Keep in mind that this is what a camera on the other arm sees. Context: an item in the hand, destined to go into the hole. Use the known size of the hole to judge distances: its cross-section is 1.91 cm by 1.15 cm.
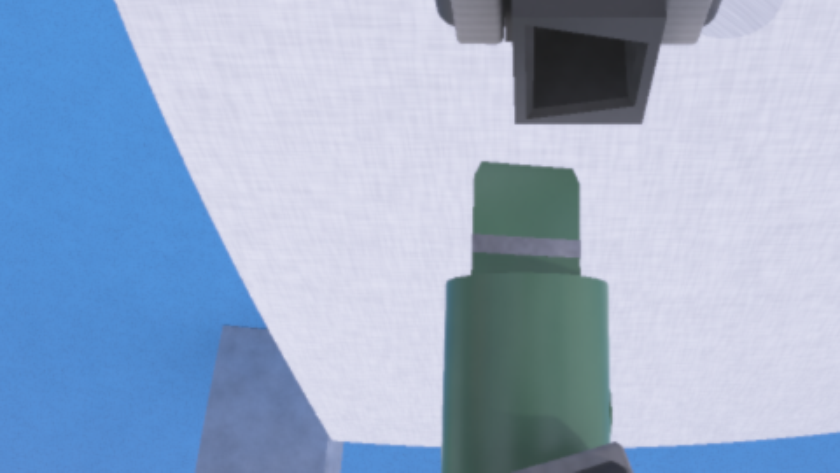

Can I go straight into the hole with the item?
No. Tilt the item's rear end 8.1° to the near side, pivoting on its leading end. Move the item 6.4 mm right and 2.9 mm to the near side. Then push it straight in.

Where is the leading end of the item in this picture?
[528, 181]

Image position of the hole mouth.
[583, 76]

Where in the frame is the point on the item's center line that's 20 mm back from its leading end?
[526, 361]

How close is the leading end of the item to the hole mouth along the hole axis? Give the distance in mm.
11.8 mm

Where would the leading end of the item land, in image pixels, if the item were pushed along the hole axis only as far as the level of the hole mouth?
[528, 89]

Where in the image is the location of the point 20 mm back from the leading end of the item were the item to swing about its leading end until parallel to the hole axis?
[527, 357]

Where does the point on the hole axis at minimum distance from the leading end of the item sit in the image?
[586, 170]
